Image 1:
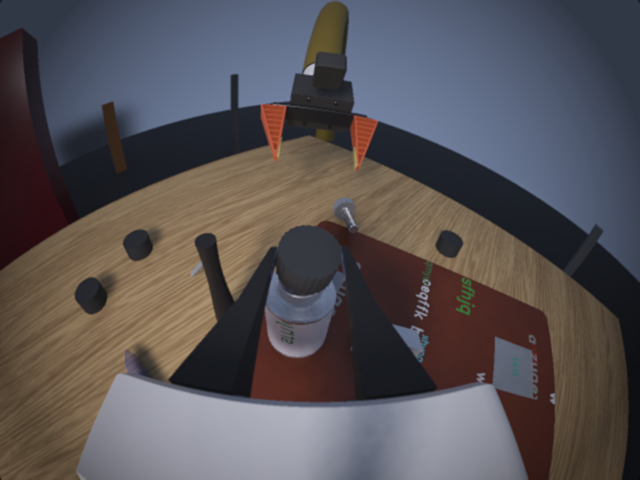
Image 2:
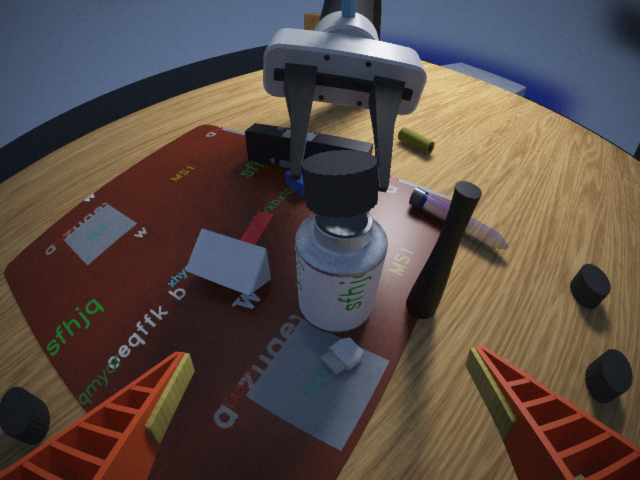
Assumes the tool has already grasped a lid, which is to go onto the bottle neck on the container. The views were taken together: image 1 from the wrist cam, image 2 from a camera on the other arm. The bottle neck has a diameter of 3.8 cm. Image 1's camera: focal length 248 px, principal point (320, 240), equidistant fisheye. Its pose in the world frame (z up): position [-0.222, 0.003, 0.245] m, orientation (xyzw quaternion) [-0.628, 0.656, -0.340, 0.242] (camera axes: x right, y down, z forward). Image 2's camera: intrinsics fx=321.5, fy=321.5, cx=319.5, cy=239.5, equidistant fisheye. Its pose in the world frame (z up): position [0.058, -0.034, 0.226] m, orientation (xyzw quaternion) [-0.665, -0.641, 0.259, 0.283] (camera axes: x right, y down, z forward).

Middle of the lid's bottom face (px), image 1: (304, 268)
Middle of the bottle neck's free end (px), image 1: (301, 278)
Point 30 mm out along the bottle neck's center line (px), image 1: (303, 251)
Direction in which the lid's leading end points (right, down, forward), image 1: [-0.22, 0.59, 0.78]
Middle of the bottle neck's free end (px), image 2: (343, 218)
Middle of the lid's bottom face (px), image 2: (341, 200)
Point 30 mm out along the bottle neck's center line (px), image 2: (347, 179)
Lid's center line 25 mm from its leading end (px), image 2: (339, 161)
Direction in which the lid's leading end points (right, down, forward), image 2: [0.08, 0.84, 0.54]
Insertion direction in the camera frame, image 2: [-0.02, 0.71, 0.71]
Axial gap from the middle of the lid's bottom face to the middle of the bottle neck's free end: 13 mm
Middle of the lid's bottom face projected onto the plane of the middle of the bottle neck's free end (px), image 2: (340, 216)
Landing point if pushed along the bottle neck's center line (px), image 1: (303, 279)

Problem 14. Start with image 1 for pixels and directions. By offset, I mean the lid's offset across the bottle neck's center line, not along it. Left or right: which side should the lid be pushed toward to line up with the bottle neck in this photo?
left

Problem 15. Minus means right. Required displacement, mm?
2 mm

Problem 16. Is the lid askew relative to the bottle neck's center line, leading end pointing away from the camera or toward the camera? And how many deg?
Away, 12 deg

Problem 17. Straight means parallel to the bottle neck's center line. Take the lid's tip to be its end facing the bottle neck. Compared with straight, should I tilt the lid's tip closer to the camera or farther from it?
Closer to the camera.

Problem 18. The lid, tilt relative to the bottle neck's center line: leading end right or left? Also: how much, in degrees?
Left, 7 deg

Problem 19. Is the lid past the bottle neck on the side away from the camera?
No

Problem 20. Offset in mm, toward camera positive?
1 mm

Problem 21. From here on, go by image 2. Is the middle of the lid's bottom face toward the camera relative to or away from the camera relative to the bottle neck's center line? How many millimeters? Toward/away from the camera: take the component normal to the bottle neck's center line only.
Away, 1 mm

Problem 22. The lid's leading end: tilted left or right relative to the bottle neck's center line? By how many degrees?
Right, 7 deg

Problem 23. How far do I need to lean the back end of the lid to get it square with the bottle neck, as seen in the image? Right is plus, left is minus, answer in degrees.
7°
